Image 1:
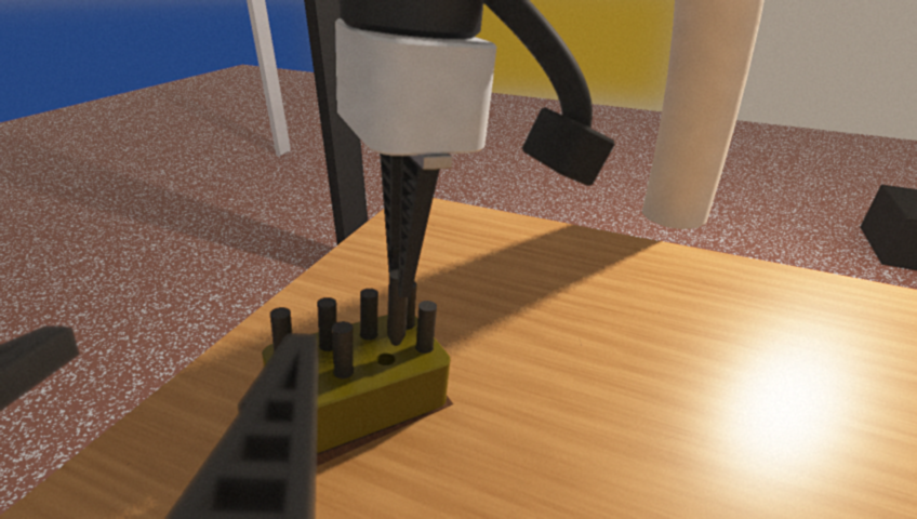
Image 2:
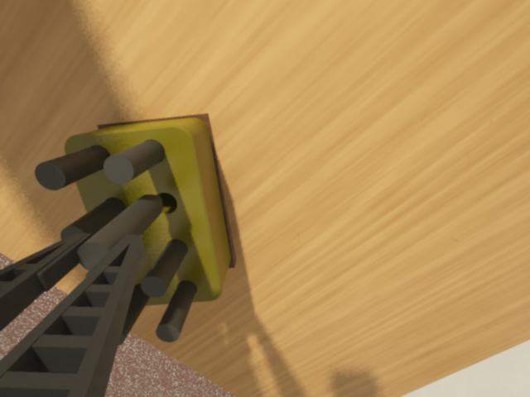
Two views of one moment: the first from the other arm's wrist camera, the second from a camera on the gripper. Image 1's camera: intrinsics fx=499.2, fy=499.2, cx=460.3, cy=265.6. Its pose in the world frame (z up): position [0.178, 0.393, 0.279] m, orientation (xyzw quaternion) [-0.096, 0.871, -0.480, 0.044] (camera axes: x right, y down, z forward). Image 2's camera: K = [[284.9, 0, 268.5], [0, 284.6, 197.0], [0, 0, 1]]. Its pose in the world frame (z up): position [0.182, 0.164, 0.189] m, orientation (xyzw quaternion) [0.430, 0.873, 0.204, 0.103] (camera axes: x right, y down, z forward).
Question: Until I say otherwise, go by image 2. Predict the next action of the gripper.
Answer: Shift the grasped object 6.5 mm down in the image. Then guide it straight in.
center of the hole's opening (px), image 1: (385, 359)
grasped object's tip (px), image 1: (395, 342)
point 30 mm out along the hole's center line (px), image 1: (386, 322)
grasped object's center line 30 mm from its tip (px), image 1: (397, 304)
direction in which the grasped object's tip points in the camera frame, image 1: [-0.10, 0.87, 0.49]
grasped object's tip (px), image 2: (156, 200)
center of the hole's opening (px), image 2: (165, 203)
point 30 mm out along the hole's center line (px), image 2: (142, 228)
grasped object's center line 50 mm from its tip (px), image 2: (99, 254)
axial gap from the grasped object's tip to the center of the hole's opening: 12.1 mm
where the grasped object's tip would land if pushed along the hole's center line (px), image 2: (164, 192)
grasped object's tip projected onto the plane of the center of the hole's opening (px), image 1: (395, 357)
